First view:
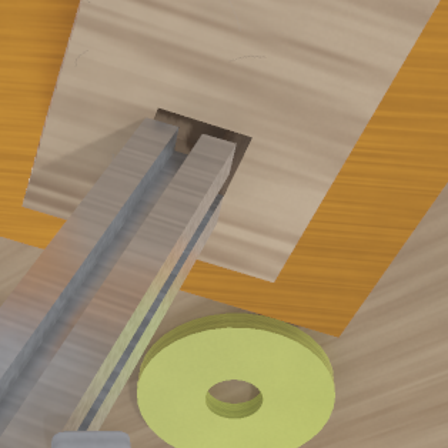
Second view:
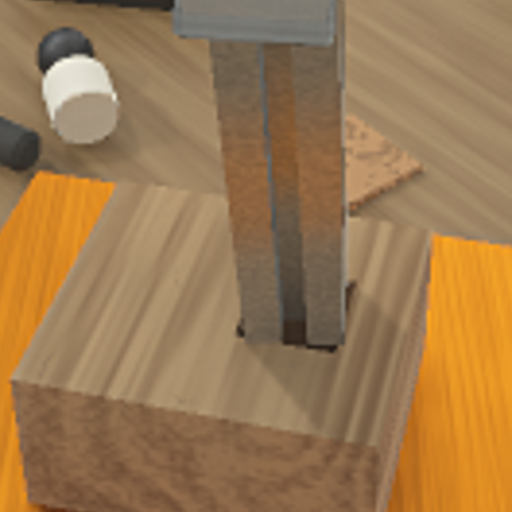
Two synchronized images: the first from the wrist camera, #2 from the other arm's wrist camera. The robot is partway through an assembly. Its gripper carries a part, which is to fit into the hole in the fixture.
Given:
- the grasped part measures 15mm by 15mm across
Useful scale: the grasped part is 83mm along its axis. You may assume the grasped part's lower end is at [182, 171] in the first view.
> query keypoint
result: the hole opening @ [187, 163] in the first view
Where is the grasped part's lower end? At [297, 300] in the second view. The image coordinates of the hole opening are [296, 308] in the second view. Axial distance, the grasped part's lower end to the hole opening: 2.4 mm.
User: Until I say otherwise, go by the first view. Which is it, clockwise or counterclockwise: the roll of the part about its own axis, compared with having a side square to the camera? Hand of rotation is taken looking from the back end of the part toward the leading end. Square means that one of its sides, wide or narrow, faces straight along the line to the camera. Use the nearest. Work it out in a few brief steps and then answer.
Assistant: Across its leading end, its midline runs from [139, 158] to [226, 185]
Square to the camera, that would run from [143, 146] to [220, 197]
So it's rolled about 19° counterclockwise
So: counterclockwise
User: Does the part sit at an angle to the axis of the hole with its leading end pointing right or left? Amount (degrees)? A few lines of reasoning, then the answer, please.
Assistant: Leading end at [182, 171]
50 mm back along its center line: [57, 360]
If it were straight, that would be at [163, 393]
The difference has a component of 107.4 px left
At about 7.81 px/mm, that's 107.4 / 7.81 = 13.8 mm
Its back end leans asin(13.8 / 50) = 16° that way, so its leading end points right
So: right, 16 deg
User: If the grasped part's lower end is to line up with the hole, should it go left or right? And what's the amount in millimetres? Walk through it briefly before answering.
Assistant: Leading end at [182, 171], hole at [187, 163]
Gap along the axis ≈ 2.4 mm
Pushed straight in, it lands at [182, 163]
Its miss has a component of 4.6 px left
Scale that way ≈ 6.17 px/mm
Offset = 4.6 / 6.17 = 0.7 mm
So: right, 0.7 mm
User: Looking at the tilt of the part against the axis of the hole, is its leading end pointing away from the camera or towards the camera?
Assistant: away
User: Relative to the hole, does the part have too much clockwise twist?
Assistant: No.
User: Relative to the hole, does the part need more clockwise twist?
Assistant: Yes.
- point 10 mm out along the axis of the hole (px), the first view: [184, 199]
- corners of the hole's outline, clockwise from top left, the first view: [158, 107], [252, 137], [214, 215], [126, 188]
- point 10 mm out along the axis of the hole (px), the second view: [297, 260]
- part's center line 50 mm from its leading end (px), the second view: [284, 102]
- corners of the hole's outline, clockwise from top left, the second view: [260, 266], [356, 282], [335, 353], [233, 335]
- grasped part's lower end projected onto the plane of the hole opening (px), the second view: [297, 311]
